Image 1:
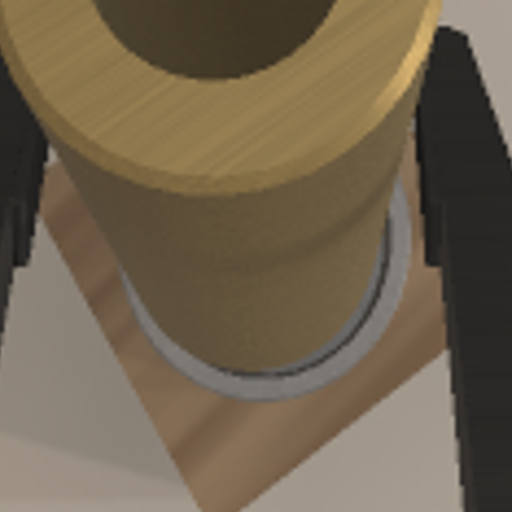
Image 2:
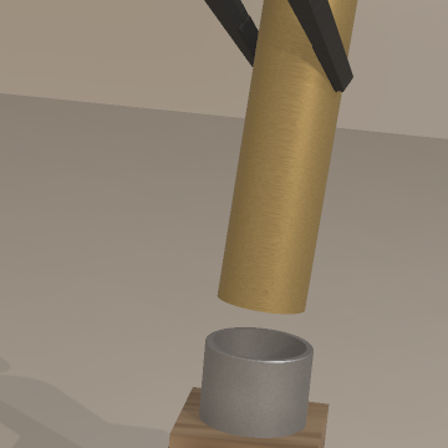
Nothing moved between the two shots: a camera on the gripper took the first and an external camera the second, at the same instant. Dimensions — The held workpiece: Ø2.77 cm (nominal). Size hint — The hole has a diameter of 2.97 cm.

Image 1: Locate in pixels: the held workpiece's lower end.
[251, 226]
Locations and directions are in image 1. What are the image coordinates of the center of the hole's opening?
[263, 232]
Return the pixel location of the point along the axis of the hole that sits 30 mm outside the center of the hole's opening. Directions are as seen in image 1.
[259, 222]
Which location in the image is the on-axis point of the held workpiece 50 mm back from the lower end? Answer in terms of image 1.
[241, 141]
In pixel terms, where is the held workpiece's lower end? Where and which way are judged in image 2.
[261, 302]
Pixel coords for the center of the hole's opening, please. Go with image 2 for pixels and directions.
[260, 343]
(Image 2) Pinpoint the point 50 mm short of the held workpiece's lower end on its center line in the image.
[287, 145]
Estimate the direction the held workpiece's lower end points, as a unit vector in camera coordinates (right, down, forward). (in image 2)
[-0.20, 0.95, 0.24]
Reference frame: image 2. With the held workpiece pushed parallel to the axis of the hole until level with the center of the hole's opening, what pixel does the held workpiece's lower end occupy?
[257, 342]
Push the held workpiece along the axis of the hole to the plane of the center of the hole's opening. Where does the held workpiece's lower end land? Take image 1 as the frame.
[254, 231]
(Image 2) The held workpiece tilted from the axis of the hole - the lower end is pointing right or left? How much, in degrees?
left, 4°
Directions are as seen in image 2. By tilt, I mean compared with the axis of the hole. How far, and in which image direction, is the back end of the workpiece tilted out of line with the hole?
4° to the right
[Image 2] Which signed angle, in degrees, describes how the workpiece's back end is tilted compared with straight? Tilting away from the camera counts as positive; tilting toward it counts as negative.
+5°
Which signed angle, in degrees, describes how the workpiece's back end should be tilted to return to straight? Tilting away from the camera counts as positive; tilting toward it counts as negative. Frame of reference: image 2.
-5°
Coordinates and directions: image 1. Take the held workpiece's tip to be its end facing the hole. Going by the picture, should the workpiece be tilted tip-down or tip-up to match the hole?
tip-up
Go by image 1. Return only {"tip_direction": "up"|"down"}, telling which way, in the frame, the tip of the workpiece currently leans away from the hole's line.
{"tip_direction": "down"}
